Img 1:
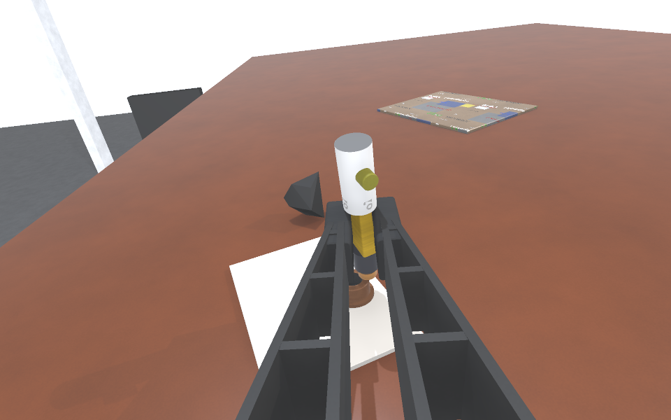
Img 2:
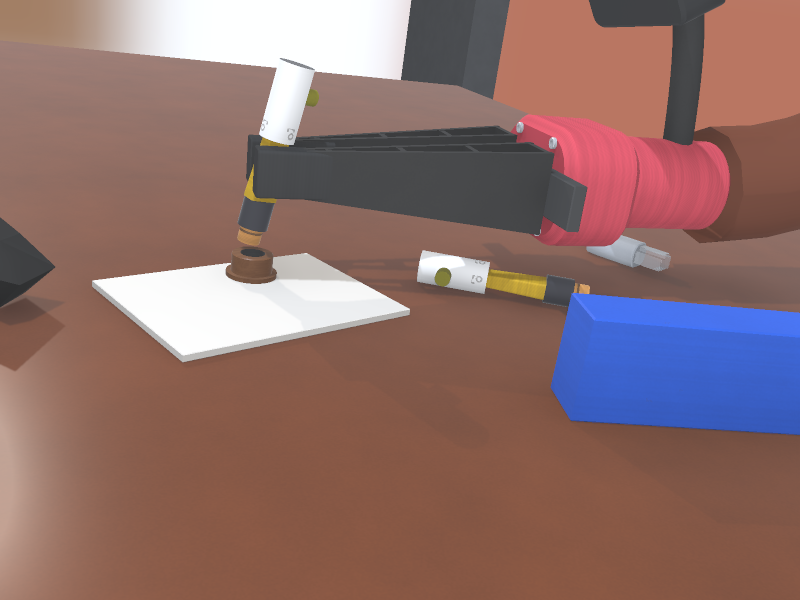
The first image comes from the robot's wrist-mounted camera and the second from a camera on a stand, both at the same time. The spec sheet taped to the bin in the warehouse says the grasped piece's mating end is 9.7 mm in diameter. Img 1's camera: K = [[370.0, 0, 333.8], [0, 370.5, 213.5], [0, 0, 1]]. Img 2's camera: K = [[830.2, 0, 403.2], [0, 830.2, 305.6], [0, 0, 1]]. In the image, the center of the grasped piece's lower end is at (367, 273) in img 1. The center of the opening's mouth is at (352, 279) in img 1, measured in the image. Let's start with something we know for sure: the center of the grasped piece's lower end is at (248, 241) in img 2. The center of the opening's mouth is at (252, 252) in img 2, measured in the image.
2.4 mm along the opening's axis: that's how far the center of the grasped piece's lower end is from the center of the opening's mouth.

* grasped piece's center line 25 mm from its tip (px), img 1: (363, 238)
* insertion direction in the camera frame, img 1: [0.11, 0.87, 0.49]
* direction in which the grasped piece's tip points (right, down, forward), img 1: [0.13, 0.76, 0.64]
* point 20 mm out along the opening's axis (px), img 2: (256, 206)
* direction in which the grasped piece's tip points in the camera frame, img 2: [-0.31, 0.90, 0.32]
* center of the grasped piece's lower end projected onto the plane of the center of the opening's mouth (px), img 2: (247, 246)
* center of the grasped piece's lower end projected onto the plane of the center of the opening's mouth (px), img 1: (367, 276)

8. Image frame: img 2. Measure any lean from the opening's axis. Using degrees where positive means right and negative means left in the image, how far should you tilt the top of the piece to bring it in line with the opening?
-10.7°

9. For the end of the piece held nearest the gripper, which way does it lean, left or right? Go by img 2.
right

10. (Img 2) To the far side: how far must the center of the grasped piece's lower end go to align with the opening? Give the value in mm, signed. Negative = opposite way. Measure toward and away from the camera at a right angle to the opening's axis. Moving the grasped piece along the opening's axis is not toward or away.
-7.7

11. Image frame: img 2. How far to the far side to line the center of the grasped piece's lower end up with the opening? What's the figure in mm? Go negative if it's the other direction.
-7.7

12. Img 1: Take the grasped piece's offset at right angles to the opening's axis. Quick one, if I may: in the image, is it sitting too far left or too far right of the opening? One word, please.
right
